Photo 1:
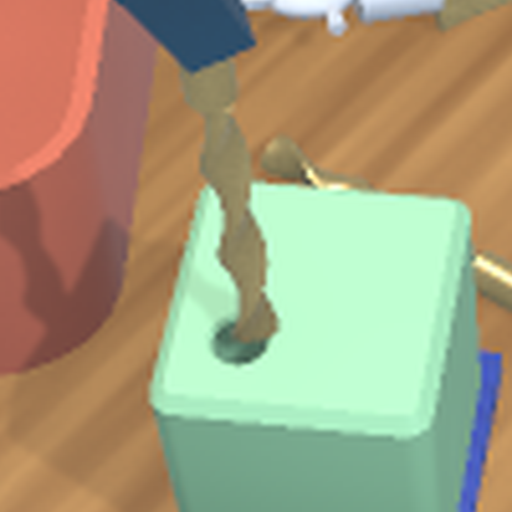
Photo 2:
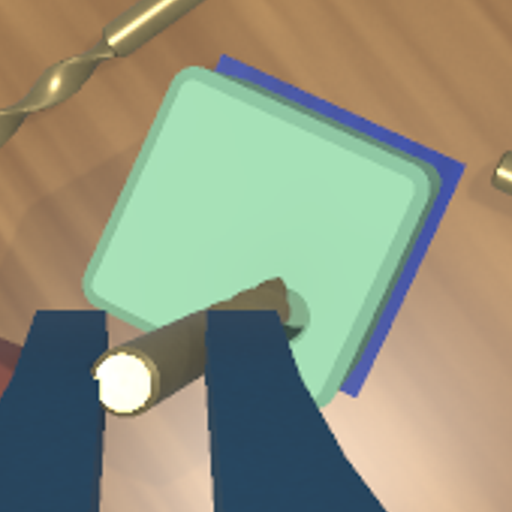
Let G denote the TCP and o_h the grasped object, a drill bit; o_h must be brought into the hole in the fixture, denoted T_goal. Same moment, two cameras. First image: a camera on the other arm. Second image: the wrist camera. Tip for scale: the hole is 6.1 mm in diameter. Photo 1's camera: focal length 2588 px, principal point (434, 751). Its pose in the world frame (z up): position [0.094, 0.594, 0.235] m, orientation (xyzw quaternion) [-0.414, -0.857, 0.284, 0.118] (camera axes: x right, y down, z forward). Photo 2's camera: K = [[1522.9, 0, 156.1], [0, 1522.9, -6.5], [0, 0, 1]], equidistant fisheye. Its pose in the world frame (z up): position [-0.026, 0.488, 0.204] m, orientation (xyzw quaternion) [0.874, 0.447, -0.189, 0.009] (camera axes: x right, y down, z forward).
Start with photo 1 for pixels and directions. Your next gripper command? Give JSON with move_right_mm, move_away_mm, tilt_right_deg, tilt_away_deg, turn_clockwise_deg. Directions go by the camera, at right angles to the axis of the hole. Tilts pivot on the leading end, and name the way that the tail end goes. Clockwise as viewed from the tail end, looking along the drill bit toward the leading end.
{"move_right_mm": -2.0, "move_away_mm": -0.4, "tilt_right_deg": 0, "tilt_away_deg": -1, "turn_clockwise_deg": 0}
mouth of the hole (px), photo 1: (239, 339)
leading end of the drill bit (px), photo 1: (256, 332)
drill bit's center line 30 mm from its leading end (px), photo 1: (220, 140)
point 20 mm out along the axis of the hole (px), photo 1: (216, 219)
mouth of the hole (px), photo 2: (279, 317)
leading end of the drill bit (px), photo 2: (277, 300)
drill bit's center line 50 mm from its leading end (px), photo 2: (173, 356)
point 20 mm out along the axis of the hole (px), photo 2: (250, 338)
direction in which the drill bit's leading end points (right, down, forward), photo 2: [0.25, 0.10, 0.96]
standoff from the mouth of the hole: 0.2 mm
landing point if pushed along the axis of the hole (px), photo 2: (277, 300)
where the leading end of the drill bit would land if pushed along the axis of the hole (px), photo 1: (256, 333)
